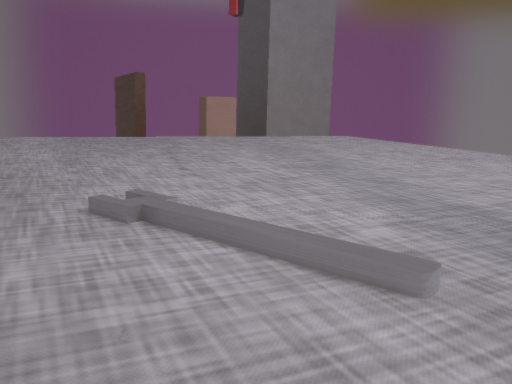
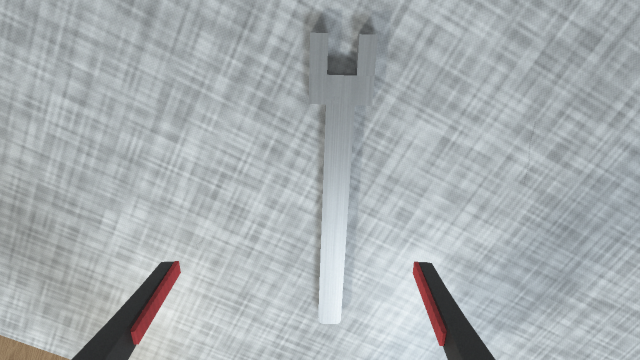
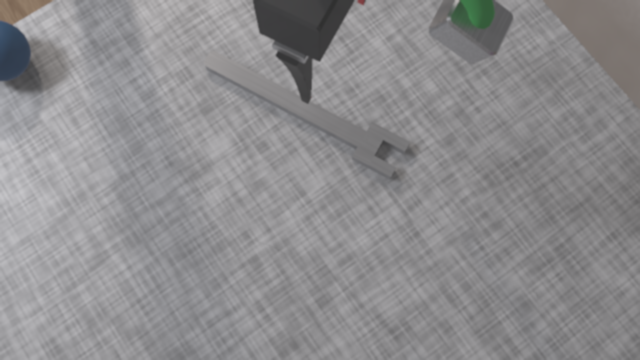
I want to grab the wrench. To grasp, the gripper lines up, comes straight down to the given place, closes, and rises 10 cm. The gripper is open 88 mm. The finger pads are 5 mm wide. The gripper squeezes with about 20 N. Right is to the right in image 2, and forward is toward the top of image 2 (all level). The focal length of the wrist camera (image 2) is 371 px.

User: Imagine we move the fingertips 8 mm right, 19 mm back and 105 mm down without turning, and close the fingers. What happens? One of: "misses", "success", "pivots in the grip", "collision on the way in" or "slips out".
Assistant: misses
